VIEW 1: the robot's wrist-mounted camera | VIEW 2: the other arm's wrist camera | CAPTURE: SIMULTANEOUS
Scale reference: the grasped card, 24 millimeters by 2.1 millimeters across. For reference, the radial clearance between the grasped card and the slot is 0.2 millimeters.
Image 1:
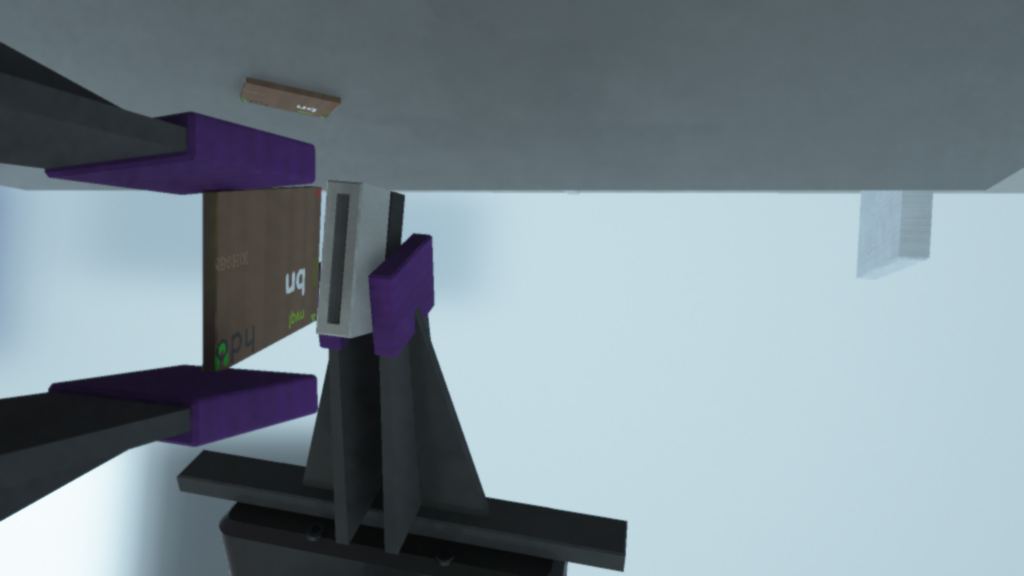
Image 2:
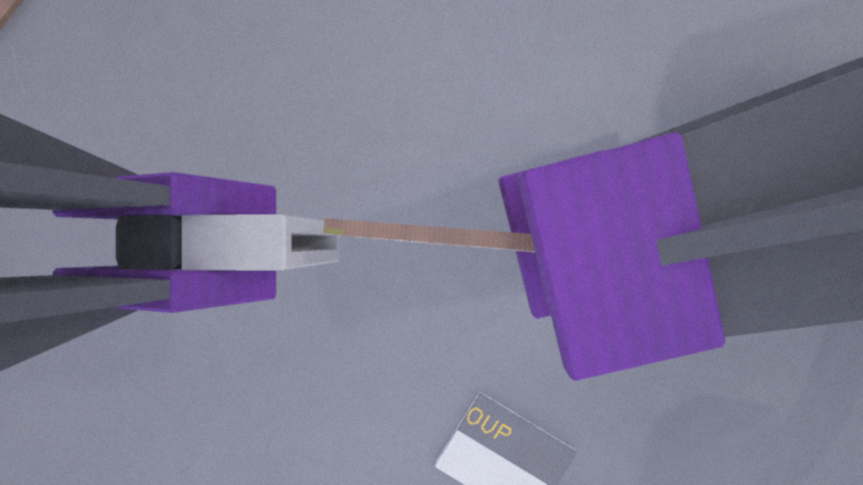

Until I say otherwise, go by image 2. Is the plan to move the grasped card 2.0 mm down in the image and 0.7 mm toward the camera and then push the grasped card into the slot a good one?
Not yet. Swing the grasped card's rear end 5° up in the image and 7° away from the camera, pivoting on its leading end. Then make that move, and guide it straight in.
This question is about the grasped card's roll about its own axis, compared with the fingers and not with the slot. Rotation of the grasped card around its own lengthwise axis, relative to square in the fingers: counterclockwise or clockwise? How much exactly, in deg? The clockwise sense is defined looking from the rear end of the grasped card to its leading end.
clockwise, 7°
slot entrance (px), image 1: (338, 259)
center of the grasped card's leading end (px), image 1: (314, 254)
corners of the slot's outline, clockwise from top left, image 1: (336, 192), (349, 193), (339, 324), (326, 323)
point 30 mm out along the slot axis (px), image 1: (240, 258)
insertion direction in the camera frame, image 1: [0.18, -0.04, 0.98]
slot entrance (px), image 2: (317, 242)
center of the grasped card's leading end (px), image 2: (353, 229)
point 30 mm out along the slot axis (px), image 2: (510, 242)
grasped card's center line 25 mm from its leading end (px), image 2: (514, 242)
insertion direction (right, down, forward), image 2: [-1.00, 0.00, 0.07]
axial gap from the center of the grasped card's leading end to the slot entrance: 5.6 mm
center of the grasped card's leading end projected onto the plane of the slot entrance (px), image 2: (318, 230)
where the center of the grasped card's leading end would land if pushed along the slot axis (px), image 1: (328, 254)
